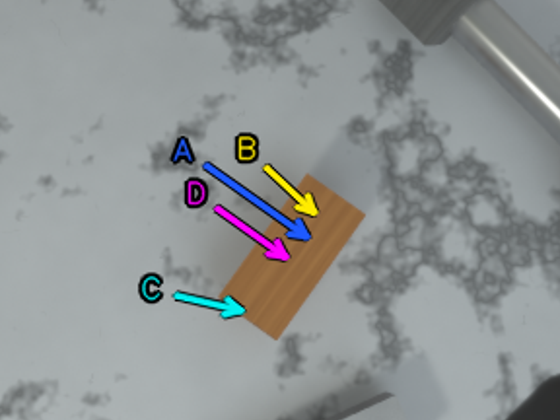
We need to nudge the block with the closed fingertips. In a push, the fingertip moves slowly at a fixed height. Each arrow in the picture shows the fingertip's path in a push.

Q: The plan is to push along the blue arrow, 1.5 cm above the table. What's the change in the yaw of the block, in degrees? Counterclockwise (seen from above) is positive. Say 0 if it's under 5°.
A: -37
